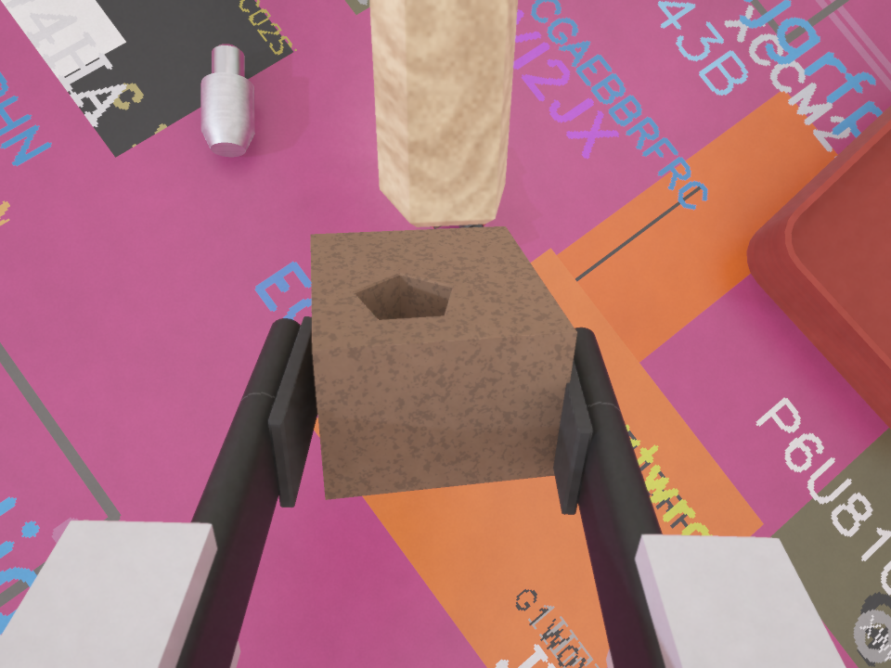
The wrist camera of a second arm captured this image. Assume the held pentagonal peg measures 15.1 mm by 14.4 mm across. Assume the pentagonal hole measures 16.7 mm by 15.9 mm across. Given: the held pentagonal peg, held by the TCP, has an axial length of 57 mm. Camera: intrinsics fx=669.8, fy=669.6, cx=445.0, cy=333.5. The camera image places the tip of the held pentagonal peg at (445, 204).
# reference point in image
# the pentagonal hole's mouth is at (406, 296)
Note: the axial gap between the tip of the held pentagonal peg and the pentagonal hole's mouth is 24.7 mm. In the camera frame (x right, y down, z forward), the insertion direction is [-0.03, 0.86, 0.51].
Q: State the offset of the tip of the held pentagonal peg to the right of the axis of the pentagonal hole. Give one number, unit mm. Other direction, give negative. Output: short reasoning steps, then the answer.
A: Leading end at (445, 204), pentagonal hole at (406, 296)
Gap along the axis ≈ 24.7 mm
Pushed straight in, it lands at (440, 377)
Its miss has a component of 34.6 px to the right
Scale that way ≈ 6.59 px/mm
Offset = 34.6 / 6.59 = 5.3 mm
Answer: +5.3
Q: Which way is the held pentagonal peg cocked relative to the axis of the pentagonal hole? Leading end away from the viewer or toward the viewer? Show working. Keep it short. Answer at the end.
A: If it were straight, the held pentagonal peg would be seen about 70° from end-on
It's seen about 64° from end-on
Its back end leans 70 - 64 = 6° toward the viewer, so its leading end points away from the viewer
Answer: away
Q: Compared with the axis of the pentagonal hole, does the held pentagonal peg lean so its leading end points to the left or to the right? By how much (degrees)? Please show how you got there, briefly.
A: Leading end at (445, 204)
20 mm back along its center line: (447, 20)
If it were straight, that would be at (450, 17)
The difference has a component of 3.8 px to the left
At about 9.89 px/mm, that's 3.8 / 9.89 = 0.4 mm
Its back end leans asin(0.4 / 20) = 1° that way, so its leading end points to the right
Answer: 1 deg right
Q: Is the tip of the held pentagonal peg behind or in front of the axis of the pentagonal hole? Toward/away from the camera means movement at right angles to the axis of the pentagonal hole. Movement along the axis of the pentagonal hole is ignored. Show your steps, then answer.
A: Leading end at (445, 204), pentagonal hole at (406, 296)
Gap along the axis ≈ 24.7 mm
Pushed straight in, it lands at (440, 377)
Its miss has a component of 80.3 px toward the viewer
Scale that way ≈ 3.37 px/mm
Offset = 80.3 / 3.37 = 23.8 mm
Answer: in front
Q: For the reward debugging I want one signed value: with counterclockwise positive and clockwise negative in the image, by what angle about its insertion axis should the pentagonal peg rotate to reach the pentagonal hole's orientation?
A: 3°
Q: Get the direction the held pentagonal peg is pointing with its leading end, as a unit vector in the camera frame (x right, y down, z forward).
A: [-0.01, 0.80, 0.60]
